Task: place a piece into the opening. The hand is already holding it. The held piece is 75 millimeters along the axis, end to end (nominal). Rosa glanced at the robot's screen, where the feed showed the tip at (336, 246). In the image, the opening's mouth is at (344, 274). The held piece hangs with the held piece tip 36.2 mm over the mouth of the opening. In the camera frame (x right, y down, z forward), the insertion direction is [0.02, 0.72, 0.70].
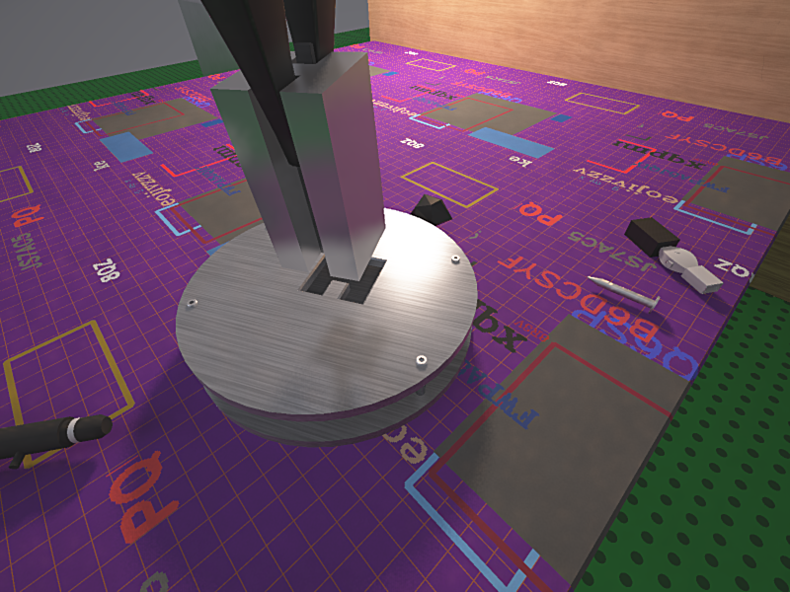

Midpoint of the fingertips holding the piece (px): (313, 153)
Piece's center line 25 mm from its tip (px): (325, 201)
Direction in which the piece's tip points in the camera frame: [0.07, 0.67, 0.74]
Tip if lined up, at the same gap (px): (336, 221)
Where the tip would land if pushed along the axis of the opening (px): (345, 301)
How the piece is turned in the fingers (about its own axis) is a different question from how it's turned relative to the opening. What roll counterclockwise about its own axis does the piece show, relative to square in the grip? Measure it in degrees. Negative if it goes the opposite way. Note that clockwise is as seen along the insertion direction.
0.0
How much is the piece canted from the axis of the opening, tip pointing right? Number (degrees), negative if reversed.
+3.2
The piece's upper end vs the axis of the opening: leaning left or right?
Left
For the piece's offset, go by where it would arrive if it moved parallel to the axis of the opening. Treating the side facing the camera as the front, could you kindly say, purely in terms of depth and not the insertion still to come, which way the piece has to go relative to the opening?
Toward the back
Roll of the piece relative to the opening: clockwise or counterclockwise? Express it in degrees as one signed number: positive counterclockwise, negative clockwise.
+0.8
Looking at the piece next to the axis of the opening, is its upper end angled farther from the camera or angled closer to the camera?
Closer
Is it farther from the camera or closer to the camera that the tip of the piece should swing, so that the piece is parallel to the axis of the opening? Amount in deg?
2.9 degrees closer
